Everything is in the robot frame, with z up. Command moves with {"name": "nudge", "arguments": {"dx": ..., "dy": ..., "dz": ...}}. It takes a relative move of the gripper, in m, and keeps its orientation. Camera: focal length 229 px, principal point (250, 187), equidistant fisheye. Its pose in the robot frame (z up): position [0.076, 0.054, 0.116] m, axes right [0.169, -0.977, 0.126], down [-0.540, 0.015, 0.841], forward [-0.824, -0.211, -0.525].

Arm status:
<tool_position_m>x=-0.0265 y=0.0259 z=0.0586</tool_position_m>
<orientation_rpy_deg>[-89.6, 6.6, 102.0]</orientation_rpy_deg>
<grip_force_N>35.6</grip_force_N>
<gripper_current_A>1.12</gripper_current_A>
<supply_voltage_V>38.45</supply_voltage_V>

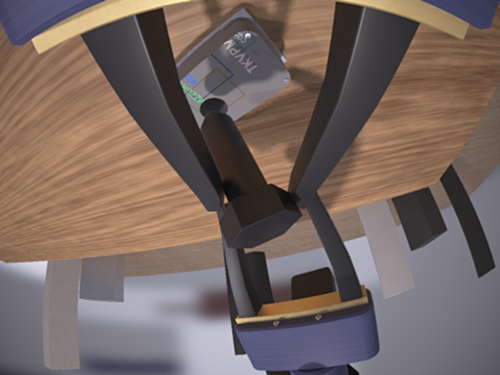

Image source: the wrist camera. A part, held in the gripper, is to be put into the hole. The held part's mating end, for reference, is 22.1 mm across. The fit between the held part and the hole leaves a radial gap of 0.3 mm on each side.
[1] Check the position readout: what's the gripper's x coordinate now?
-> -0.0265
